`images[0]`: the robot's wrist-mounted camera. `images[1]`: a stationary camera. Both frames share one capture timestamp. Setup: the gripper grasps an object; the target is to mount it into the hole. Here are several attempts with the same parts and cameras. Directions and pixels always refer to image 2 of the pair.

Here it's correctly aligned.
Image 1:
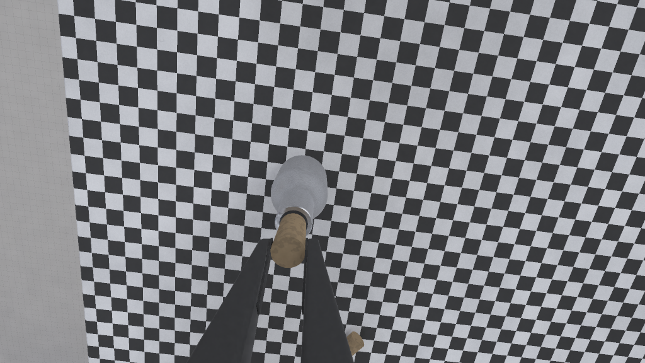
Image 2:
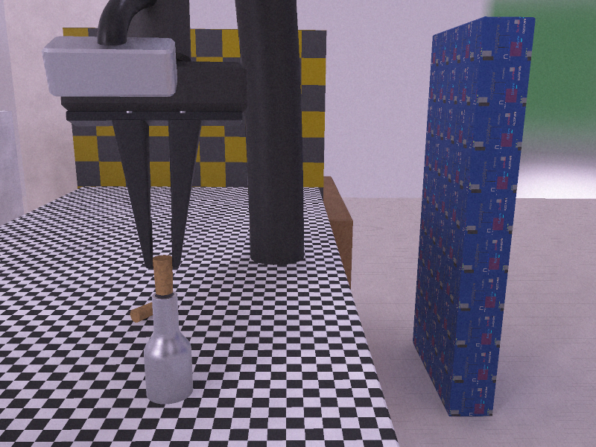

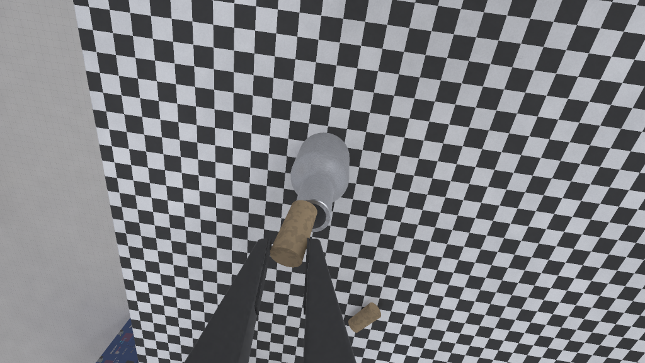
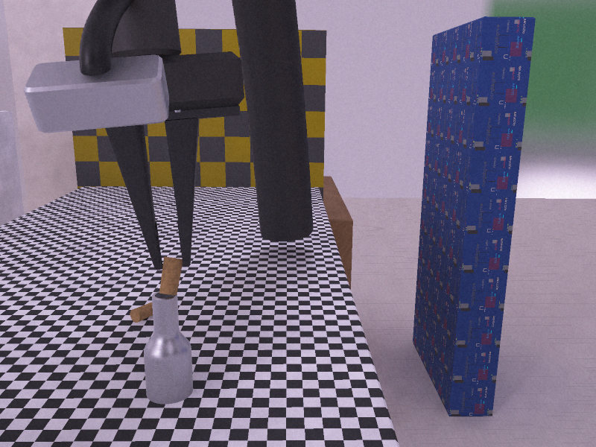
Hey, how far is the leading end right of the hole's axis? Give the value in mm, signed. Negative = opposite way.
2
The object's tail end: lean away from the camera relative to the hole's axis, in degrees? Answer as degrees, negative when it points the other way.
18
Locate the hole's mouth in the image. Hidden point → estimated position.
[164, 294]
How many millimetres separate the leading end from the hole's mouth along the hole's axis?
2 mm

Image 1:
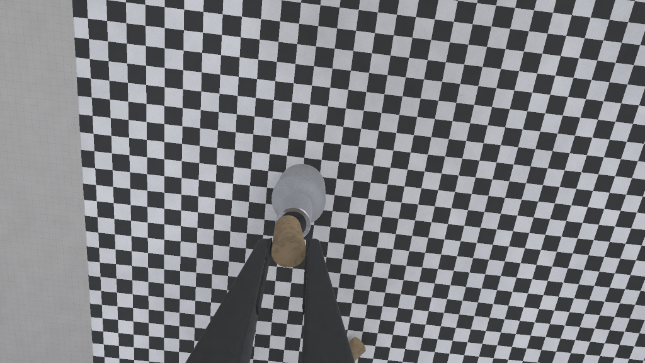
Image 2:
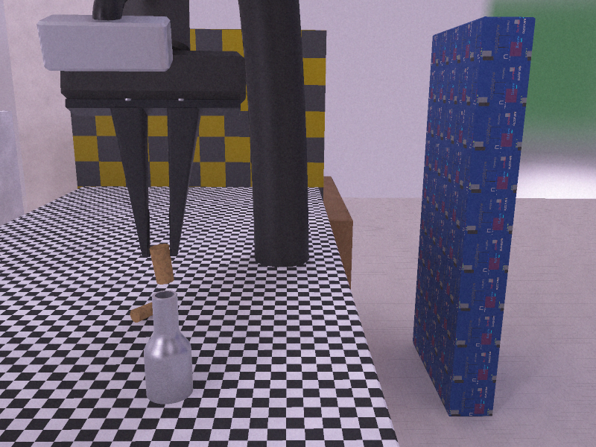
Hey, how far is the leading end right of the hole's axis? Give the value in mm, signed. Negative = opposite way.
1
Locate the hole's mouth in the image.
[164, 294]
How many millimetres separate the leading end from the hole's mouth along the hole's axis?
11 mm

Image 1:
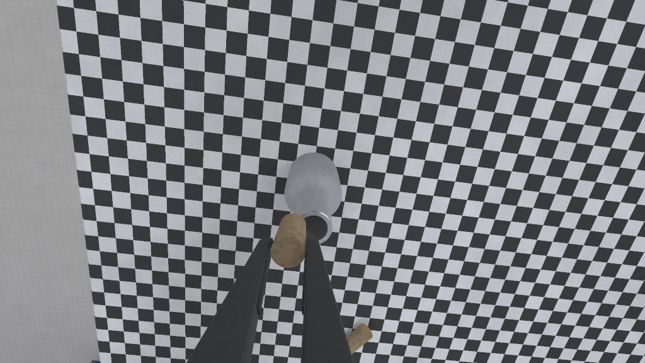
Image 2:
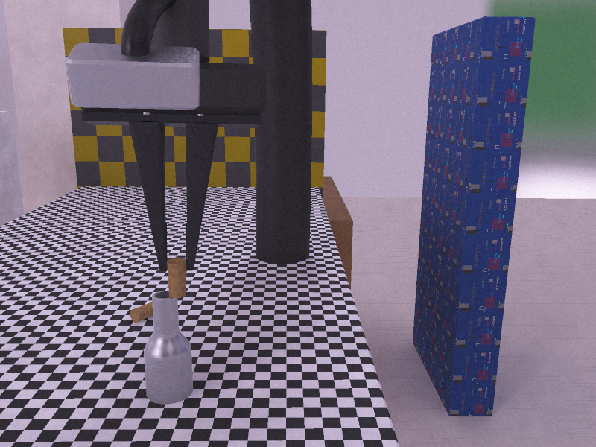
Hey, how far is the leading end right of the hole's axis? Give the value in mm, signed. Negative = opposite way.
9
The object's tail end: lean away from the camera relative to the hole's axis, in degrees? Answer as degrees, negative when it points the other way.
-3
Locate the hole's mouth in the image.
[164, 294]
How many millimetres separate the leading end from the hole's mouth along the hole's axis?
0 mm

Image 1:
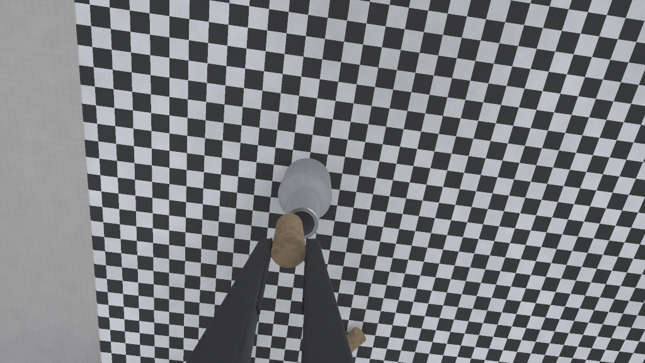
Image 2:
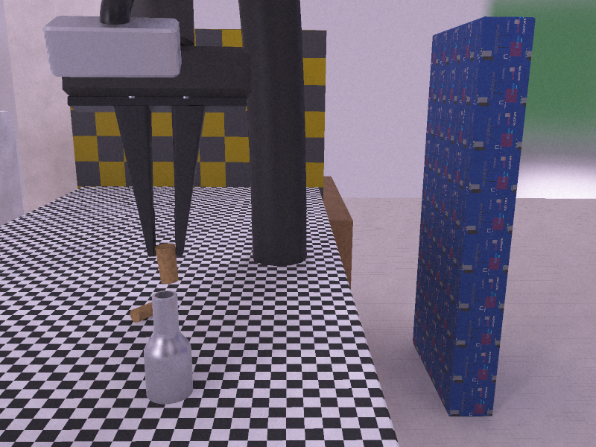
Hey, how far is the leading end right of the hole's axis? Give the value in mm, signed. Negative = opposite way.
4
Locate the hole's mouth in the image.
[164, 294]
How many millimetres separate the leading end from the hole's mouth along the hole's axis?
11 mm

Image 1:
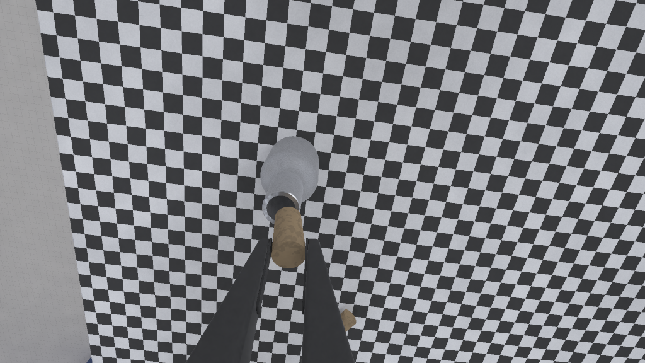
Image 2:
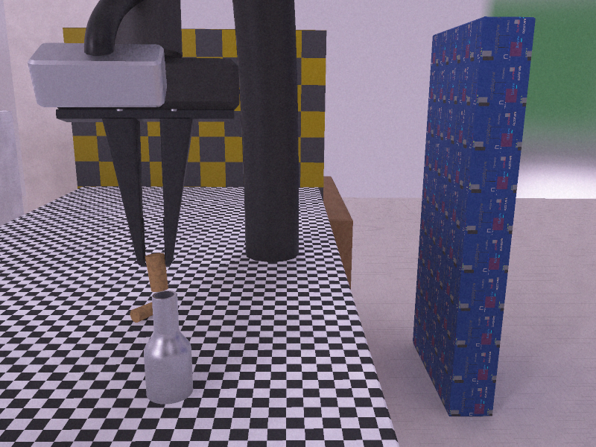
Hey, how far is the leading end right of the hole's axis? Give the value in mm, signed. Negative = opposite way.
-3
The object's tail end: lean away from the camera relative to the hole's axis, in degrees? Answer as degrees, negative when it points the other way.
8
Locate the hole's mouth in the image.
[164, 294]
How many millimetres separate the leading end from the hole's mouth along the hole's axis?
3 mm
